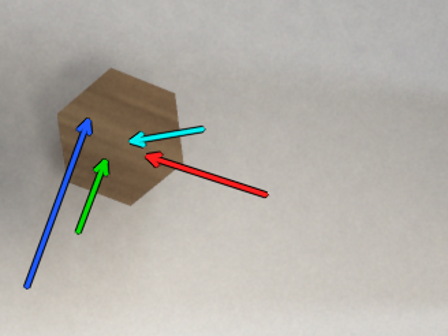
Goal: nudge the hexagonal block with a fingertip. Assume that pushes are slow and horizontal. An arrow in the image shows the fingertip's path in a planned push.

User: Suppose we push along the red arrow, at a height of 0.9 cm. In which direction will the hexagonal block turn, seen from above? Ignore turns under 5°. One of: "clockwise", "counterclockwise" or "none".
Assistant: none
